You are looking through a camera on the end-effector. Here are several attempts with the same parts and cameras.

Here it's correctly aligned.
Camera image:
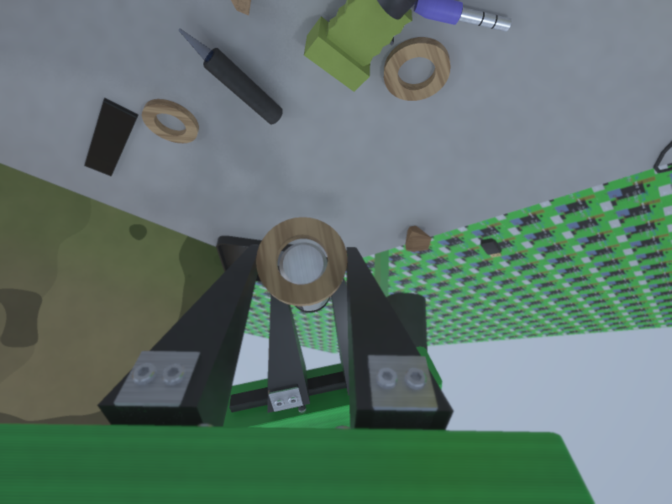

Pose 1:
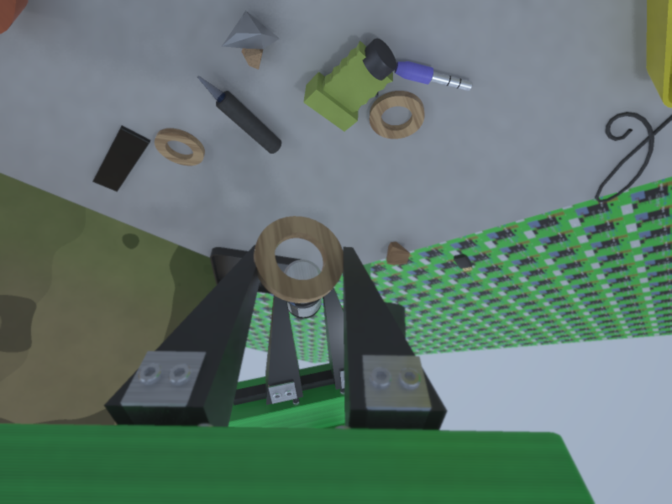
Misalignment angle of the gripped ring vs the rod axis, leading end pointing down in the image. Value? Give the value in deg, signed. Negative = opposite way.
6
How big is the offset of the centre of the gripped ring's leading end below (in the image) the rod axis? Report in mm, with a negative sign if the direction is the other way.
3
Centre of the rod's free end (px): (302, 277)

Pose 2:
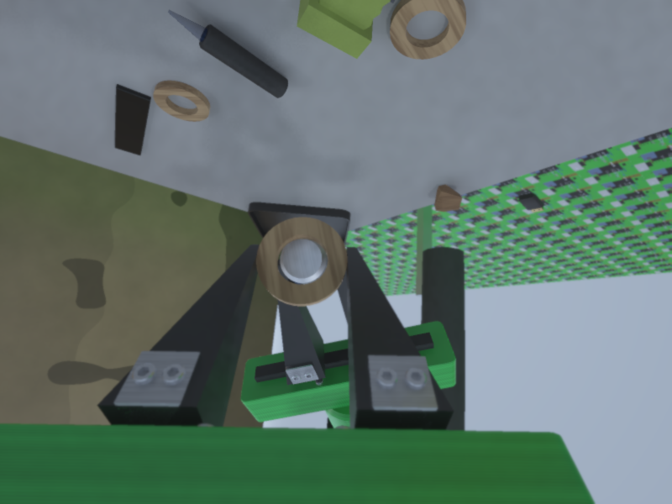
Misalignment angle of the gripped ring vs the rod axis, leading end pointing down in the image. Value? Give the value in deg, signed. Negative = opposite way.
9
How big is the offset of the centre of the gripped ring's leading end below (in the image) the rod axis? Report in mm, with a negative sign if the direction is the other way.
2
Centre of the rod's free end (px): (302, 258)

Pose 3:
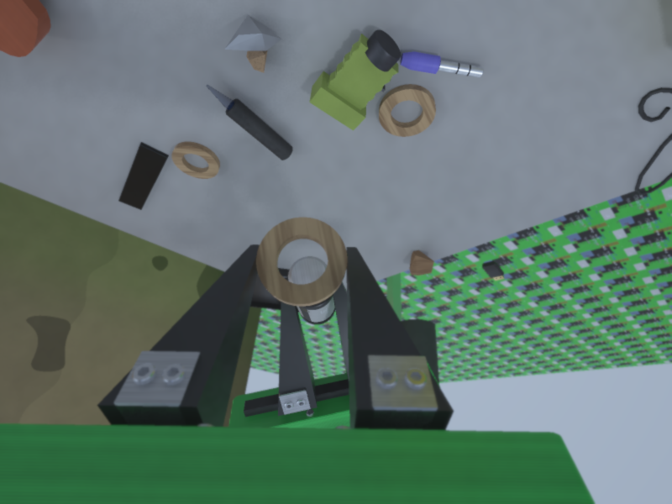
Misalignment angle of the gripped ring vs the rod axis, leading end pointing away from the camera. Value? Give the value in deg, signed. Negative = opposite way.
6
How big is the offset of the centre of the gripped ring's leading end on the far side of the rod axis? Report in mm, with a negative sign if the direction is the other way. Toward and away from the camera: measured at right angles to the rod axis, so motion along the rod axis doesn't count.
-5
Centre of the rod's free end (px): (308, 274)

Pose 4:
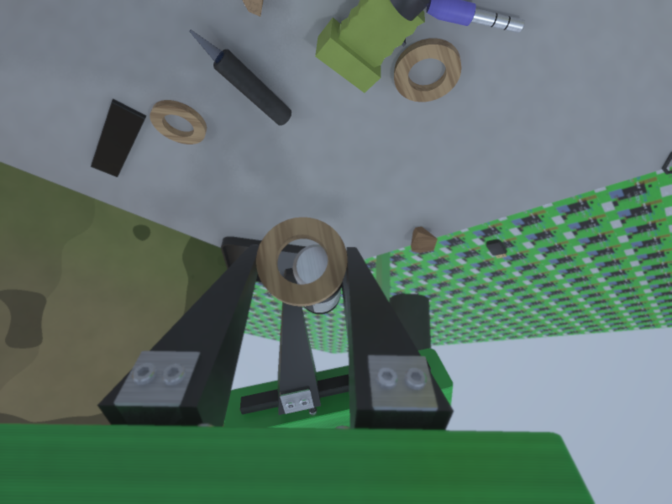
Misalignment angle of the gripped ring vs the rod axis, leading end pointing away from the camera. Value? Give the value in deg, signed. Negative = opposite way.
0
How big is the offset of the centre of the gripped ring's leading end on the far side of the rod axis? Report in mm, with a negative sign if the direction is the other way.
2
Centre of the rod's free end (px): (316, 265)

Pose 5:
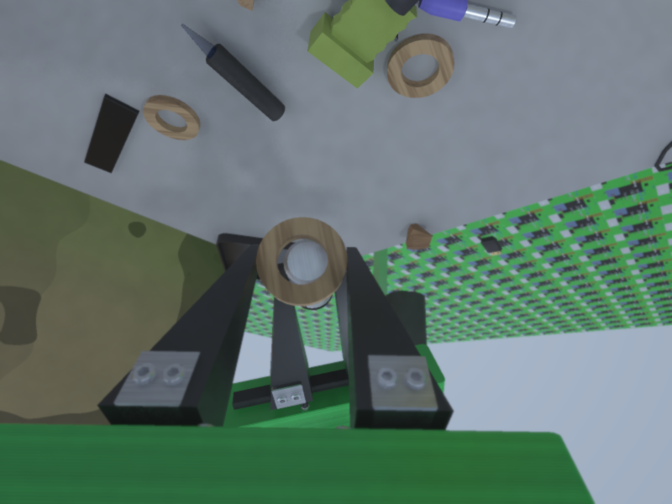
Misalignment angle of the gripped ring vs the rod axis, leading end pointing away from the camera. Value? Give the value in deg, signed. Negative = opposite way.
0
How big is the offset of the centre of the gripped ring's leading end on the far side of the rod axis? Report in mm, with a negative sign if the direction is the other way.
-1
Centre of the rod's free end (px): (307, 260)

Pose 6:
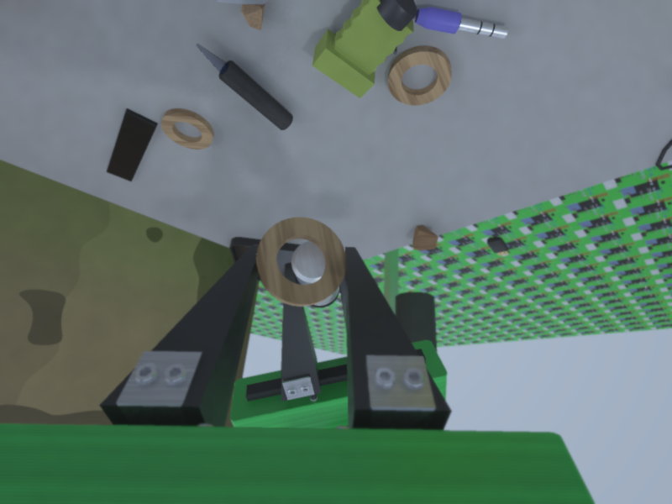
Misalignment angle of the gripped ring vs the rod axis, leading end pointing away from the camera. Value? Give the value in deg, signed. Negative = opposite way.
5
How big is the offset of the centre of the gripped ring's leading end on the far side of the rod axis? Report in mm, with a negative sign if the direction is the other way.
-4
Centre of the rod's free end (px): (313, 260)

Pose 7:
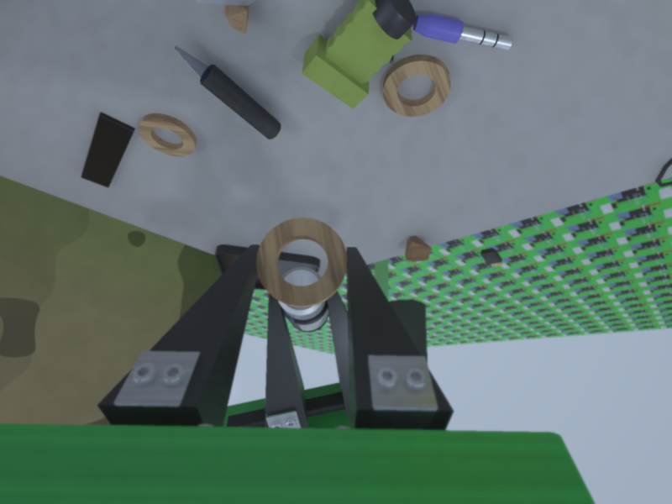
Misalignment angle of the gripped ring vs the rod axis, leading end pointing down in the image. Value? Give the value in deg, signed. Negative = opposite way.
-3
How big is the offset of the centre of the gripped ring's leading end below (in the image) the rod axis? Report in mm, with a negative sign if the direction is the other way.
-12
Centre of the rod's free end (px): (300, 289)
